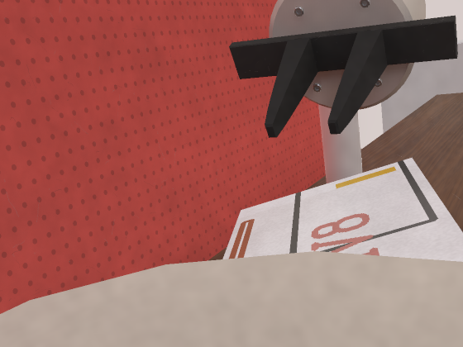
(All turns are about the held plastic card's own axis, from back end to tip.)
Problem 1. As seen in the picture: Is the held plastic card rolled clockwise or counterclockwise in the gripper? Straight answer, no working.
counterclockwise

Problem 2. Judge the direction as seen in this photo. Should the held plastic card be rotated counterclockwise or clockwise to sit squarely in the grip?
clockwise

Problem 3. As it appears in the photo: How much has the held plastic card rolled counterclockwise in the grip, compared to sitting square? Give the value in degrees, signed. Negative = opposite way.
17.0
